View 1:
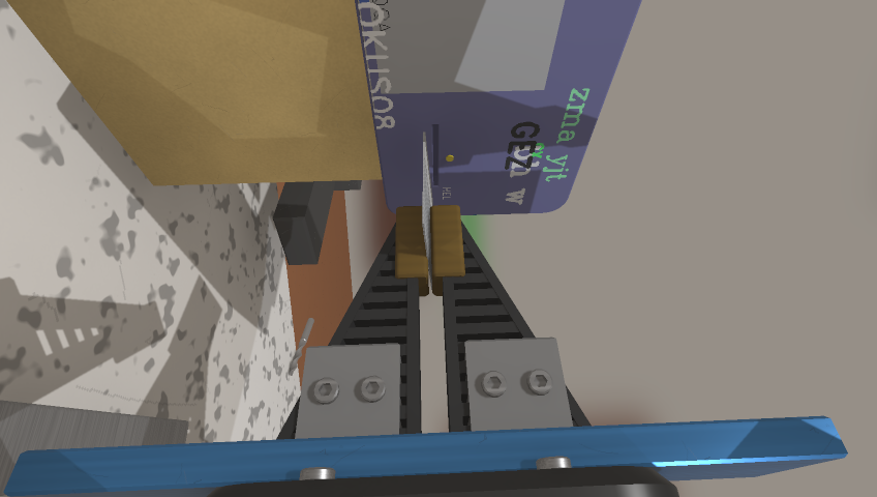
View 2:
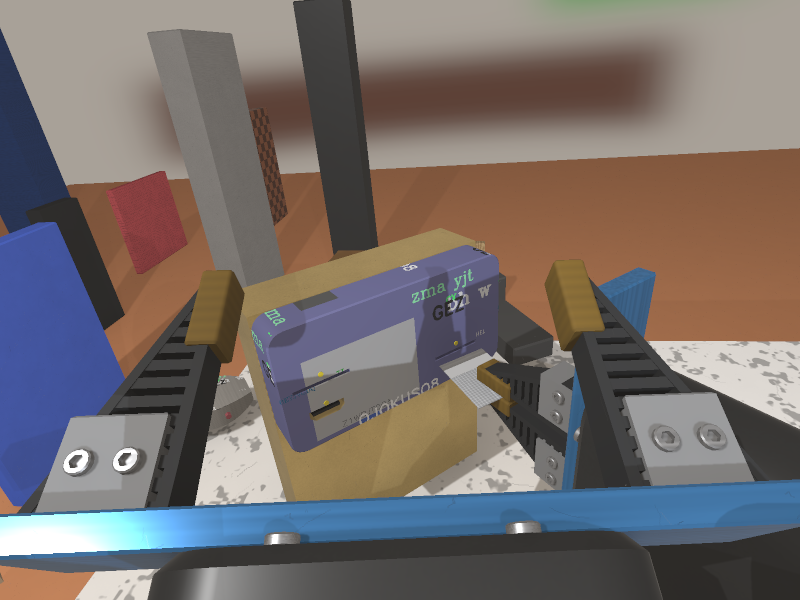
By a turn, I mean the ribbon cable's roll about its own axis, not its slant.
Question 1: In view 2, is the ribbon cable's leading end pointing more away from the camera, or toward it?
away
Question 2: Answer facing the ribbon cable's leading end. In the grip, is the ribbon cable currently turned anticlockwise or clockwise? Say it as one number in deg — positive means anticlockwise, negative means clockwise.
-4
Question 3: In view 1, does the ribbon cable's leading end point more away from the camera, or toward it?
away
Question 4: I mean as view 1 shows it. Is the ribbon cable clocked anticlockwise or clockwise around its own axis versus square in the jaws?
anticlockwise
